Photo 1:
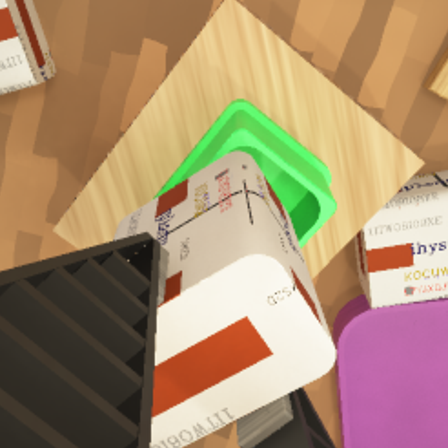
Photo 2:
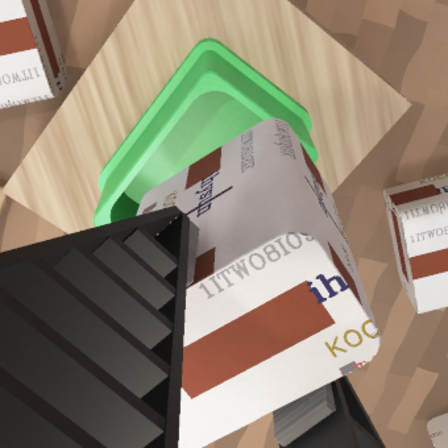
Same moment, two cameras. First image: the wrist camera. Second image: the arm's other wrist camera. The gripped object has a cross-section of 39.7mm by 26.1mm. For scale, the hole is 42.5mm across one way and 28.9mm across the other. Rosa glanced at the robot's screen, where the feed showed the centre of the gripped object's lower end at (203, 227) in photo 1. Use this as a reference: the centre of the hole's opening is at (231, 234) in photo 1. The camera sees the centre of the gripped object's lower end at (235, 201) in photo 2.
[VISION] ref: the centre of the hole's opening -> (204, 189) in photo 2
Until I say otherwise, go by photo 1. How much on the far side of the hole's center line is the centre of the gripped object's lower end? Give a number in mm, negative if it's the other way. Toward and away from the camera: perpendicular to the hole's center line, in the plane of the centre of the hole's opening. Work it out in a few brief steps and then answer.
Photo 1: leading end at (203, 227), hole at (231, 234)
Photo 2: leading end at (235, 201), hole at (204, 189)
Let g be the gap along the axis, d the offset away from photo 1's camera, and s the offset to the right in photo 1
s ≈ -7.3 mm
In photo 1 it looks -1.8 mm out along the axis: 0.38 g + 0.92 d + 0.06 s = -1.8
In photo 2 it looks 2.8 mm out along the axis: 0.39 g - 0.92 d - 0.03 s = 2.8
Solving: g = 1.6 mm, d = -2.1 mm
Final answer: -2.1

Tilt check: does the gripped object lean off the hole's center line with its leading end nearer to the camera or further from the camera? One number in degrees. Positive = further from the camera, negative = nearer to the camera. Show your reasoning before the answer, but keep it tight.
If it were straight, the gripped object would be seen about 22° from end-on
It's seen about 23° from end-on
Its rear end leans 23 - 22 = 1° further from the camera, so its leading end points nearer to the camera
Final answer: -1

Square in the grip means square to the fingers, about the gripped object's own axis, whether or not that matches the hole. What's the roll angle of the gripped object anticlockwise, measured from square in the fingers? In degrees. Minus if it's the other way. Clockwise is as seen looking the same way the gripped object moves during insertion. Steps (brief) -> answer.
Across its leading end, its midline runs from (139, 265) to (271, 186)
Square in the fingers, that would run from (148, 275) to (262, 175)
So it's rolled about 11° clockwise
Final answer: -11

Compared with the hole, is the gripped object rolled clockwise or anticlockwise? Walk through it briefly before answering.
Across its leading end, its midline runs from (139, 265) to (271, 186)
Matched to the hole, that would run from (156, 282) to (254, 167)
So it's rolled about 19° clockwise
Final answer: Clockwise

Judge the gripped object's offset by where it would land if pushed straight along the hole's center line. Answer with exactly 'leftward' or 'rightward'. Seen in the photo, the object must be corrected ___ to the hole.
rightward

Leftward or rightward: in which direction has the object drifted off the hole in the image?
Leftward

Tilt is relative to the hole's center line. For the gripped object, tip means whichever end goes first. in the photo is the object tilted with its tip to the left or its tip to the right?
left
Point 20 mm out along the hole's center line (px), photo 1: (231, 268)
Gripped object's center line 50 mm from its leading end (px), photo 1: (203, 335)
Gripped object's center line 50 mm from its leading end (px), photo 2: (235, 320)
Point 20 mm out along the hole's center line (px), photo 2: (204, 227)
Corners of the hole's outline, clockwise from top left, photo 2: (210, 79), (311, 156), (198, 286), (99, 222)
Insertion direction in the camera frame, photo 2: [-0.04, -0.41, 0.91]
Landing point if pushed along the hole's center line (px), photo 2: (235, 198)
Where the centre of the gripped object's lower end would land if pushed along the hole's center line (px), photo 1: (203, 225)

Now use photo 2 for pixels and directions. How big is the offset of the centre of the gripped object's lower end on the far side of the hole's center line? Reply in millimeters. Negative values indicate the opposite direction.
2.8

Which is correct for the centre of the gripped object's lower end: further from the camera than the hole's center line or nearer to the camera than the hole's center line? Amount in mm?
Further, 2.8 mm
